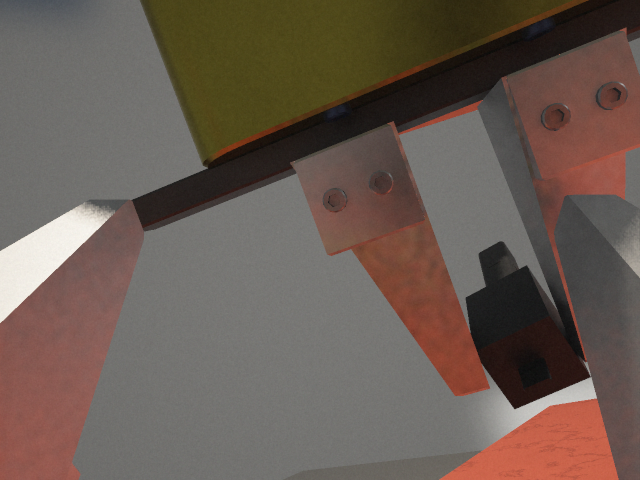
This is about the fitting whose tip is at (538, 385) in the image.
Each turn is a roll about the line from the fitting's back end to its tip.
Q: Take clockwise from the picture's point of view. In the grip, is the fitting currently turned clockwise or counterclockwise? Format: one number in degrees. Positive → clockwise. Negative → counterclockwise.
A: -14
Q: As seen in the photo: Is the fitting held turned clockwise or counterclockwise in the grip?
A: counterclockwise
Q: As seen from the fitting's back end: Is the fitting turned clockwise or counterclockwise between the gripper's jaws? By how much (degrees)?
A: 14° clockwise
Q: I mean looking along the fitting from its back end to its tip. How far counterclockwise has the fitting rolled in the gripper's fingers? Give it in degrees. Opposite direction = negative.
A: -14
